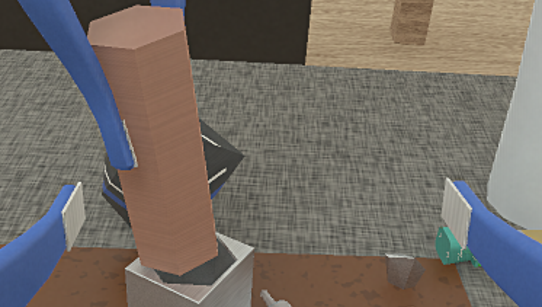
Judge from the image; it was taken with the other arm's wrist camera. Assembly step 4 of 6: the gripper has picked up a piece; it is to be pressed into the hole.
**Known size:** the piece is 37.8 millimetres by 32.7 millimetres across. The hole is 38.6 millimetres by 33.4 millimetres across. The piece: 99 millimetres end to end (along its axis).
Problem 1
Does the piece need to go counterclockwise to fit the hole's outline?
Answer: Yes

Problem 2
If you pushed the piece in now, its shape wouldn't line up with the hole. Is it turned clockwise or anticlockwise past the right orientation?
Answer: It's turned clockwise past it.

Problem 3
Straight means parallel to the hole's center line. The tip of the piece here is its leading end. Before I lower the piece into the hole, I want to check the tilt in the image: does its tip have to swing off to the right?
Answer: No

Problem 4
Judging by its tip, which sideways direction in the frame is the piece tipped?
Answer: Right

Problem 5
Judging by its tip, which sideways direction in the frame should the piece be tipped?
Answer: Left

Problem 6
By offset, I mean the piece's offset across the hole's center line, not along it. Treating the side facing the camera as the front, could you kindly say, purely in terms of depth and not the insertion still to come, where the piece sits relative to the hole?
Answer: Behind it

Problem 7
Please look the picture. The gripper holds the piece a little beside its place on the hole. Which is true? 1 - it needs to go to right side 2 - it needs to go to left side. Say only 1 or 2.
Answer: 1

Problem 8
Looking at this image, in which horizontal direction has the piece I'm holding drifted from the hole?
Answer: To the left.

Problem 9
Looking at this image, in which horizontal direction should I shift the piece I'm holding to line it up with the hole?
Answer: To the right.

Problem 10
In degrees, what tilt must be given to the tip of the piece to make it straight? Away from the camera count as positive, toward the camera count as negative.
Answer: -2°
